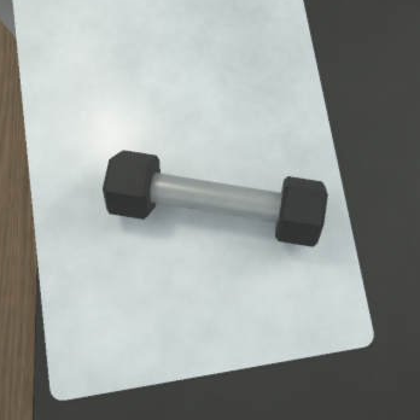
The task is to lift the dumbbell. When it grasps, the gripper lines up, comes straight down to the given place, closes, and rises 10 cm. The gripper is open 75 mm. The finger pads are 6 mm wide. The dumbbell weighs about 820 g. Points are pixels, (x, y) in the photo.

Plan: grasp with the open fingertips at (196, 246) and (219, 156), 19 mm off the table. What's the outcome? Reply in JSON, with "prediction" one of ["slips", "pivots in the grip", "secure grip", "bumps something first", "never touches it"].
{"prediction": "secure grip"}
